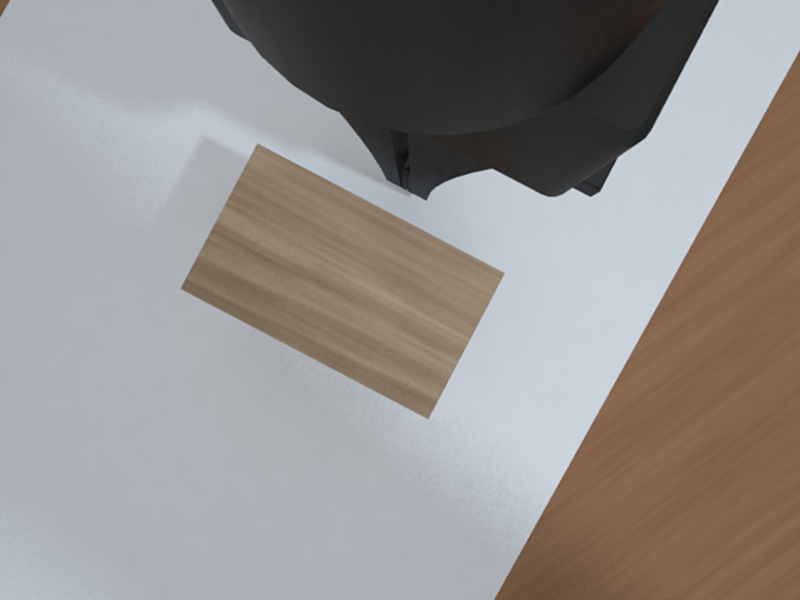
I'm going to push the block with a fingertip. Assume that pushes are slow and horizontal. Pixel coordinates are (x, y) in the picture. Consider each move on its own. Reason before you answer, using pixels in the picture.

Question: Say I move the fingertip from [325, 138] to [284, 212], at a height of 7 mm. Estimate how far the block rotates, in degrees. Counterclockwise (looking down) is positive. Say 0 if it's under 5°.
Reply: Center of mass: [351, 284]
Looking along the push, its line passes 43 mm right of the center of mass.
Pushing on the right turns it counterclockwise.
Answer: 19

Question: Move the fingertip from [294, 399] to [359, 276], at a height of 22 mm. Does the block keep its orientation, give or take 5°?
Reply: Center of mass: [351, 284]
The line of the push goes through the center of mass.
That leaves almost no lever to turn it.
Answer: Yes.

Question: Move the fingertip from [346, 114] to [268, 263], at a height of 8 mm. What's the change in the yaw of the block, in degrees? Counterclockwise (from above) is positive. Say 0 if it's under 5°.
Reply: Center of mass: [351, 284]
Looking along the push, its line passes 38 mm right of the center of mass.
Pushing on the right turns it counterclockwise.
Answer: 39

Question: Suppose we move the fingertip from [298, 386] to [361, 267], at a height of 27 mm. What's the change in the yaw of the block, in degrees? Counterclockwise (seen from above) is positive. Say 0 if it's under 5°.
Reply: Center of mass: [351, 284]
The line of the push goes through the center of mass.
That leaves almost no lever to turn it.
Answer: 0

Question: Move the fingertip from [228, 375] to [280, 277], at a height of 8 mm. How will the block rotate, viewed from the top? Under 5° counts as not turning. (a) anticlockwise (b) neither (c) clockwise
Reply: Center of mass: [351, 284]
Looking along the push, its line passes 31 mm left of the center of mass.
Pushing on the left turns it clockwise.
Answer: c

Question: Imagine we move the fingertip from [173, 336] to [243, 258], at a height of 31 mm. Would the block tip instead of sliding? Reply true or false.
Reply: Center of mass: [351, 284]
The push is 31 mm up, and the edge of the base is 35 mm past the center of mass.
Tipping takes table friction over about 1.1, and most tables have less.
Answer: false

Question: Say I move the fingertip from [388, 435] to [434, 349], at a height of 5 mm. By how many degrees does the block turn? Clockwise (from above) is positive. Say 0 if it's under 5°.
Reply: Center of mass: [351, 284]
Looking along the push, its line passes 42 mm right of the center of mass.
Pushing on the right turns it counterclockwise.
Answer: -23

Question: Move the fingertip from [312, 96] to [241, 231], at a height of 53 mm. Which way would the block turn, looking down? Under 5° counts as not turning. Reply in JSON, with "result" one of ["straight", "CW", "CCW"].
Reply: Center of mass: [351, 284]
Looking along the push, its line passes 38 mm right of the center of mass.
Pushing on the right turns it counterclockwise.
Answer: {"result": "CCW"}
